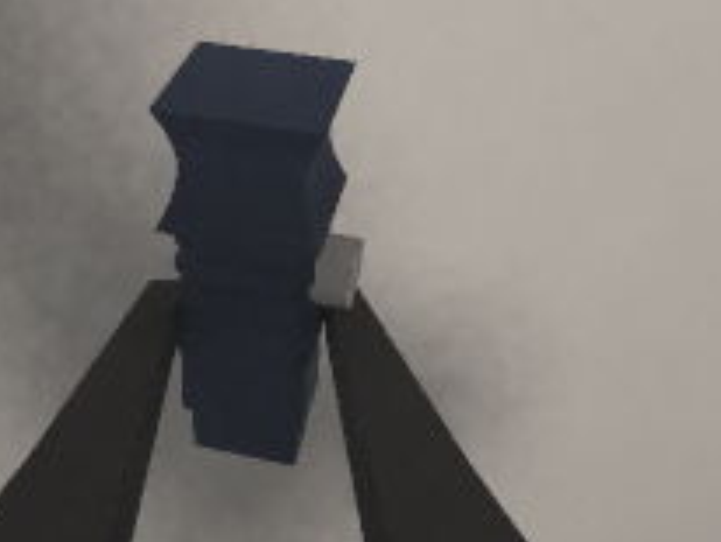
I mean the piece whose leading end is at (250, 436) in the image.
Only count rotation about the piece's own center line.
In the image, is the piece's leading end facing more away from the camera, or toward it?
away
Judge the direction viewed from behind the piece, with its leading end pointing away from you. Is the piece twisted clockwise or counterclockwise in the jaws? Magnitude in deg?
clockwise, 14°
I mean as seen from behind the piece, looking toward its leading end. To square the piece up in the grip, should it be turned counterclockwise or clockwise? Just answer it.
counterclockwise
